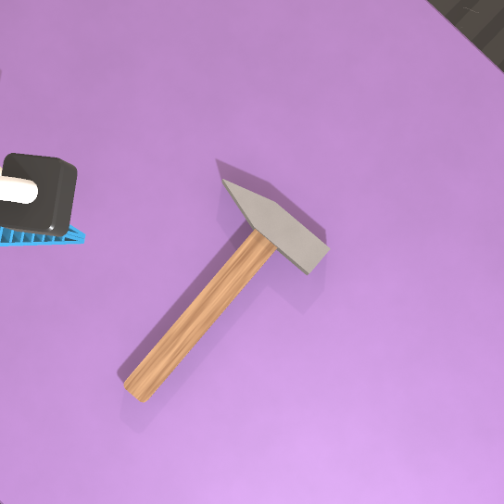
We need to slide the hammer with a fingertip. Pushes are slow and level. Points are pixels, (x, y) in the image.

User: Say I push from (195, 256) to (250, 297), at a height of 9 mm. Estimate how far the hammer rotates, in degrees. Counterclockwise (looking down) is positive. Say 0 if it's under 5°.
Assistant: 33

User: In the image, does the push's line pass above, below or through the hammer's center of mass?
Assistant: Below it
